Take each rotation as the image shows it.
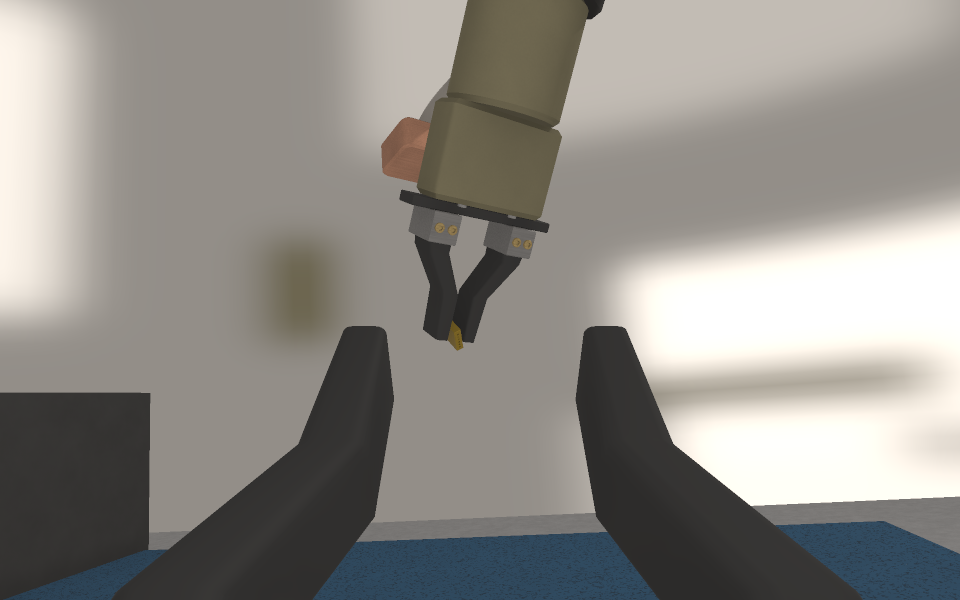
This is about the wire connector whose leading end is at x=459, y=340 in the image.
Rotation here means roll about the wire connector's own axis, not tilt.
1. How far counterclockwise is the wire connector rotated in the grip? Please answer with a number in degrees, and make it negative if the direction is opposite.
30.6
